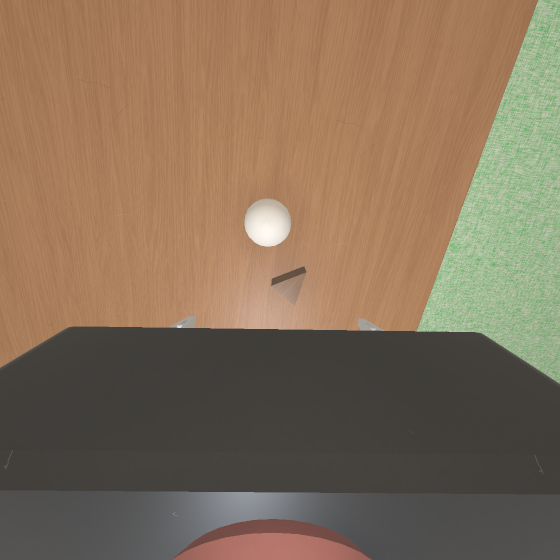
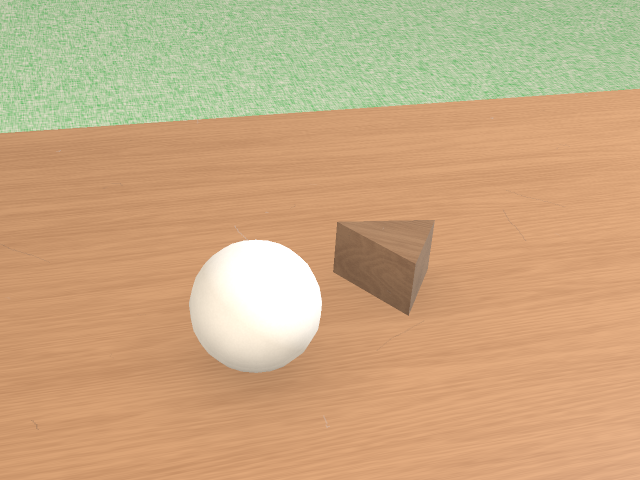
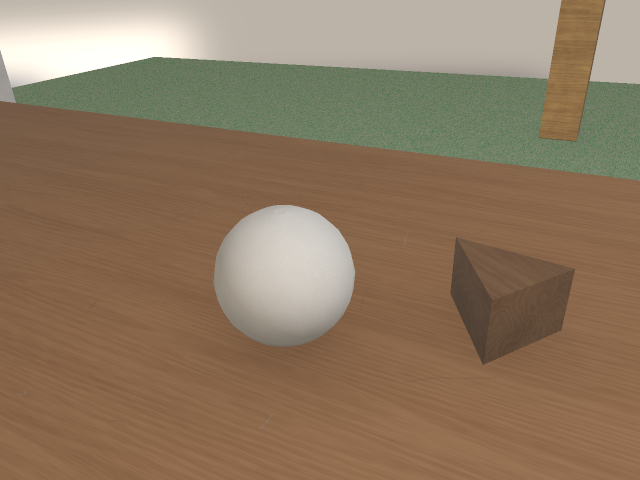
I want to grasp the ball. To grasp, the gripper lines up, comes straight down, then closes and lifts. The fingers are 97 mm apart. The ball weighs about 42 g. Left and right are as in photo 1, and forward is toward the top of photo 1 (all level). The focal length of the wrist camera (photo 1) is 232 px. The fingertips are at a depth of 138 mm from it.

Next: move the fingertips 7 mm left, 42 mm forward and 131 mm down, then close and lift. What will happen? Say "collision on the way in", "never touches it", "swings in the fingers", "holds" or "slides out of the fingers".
holds

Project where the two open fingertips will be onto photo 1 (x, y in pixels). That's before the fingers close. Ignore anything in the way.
(226, 225) and (316, 227)

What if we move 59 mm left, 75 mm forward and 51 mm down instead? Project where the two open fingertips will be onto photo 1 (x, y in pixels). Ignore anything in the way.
(122, 188) and (262, 191)

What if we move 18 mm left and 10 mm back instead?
(167, 333) and (327, 336)

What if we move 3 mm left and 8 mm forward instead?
(188, 306) and (354, 309)

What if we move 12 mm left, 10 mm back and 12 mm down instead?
(184, 324) and (332, 326)
